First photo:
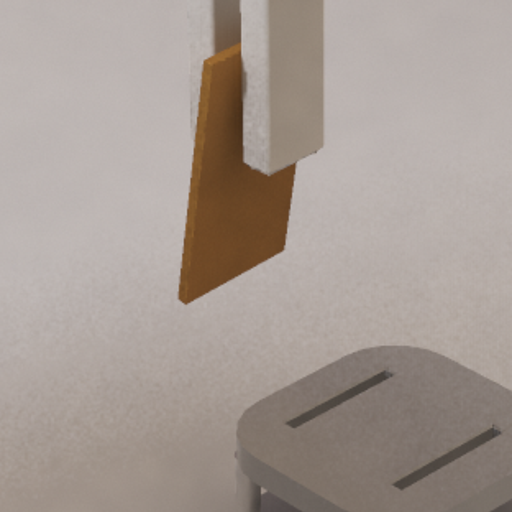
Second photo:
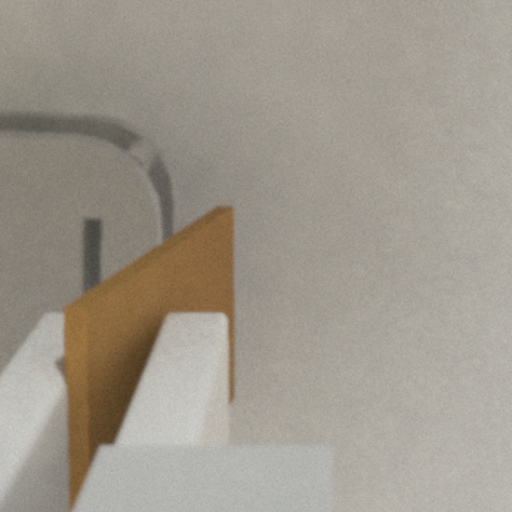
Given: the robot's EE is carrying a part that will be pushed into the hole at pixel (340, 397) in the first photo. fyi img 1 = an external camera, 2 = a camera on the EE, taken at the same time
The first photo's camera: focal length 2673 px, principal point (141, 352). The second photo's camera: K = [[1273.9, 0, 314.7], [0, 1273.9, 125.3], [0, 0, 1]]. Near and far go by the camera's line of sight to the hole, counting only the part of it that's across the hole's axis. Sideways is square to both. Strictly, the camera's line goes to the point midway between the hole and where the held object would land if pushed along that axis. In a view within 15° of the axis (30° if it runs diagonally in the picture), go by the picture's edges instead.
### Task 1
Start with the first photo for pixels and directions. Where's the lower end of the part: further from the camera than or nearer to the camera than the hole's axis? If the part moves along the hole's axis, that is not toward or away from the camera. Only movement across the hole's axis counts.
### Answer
further

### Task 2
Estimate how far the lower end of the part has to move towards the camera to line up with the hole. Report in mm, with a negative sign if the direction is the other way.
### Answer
10.9

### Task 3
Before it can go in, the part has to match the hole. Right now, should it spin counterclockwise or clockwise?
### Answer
clockwise

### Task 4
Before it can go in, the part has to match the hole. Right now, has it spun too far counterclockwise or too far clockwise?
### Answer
counterclockwise

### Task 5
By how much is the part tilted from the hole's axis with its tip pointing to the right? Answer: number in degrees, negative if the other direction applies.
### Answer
-7

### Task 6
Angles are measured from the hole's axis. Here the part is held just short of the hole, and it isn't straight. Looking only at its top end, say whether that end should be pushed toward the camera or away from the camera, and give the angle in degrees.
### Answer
Away from the camera, 9°

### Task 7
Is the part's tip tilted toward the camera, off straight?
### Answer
No.

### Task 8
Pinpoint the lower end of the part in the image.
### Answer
(231, 275)

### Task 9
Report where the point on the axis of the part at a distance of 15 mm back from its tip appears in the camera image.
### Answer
(239, 213)

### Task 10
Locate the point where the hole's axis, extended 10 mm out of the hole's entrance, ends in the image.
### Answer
(340, 353)

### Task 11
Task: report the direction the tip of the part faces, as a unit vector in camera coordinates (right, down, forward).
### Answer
[-0.07, 0.75, 0.65]

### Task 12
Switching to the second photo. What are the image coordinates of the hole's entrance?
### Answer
(90, 306)

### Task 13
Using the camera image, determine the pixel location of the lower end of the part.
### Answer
(226, 302)

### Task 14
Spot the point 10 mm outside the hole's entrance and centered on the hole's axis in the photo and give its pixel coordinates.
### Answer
(79, 325)

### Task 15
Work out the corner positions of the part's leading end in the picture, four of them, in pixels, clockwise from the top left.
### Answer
(218, 205), (234, 206), (235, 397), (219, 396)

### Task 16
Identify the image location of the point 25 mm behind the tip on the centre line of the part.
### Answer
(172, 354)

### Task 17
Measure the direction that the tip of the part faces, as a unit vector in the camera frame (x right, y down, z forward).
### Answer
[0.19, -0.11, 0.98]

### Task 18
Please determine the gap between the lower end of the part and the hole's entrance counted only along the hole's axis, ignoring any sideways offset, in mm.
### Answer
21.1

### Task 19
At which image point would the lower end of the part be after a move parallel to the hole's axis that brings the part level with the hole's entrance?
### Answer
(236, 264)

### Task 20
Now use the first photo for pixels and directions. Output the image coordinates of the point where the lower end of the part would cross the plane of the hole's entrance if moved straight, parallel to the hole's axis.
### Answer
(233, 367)
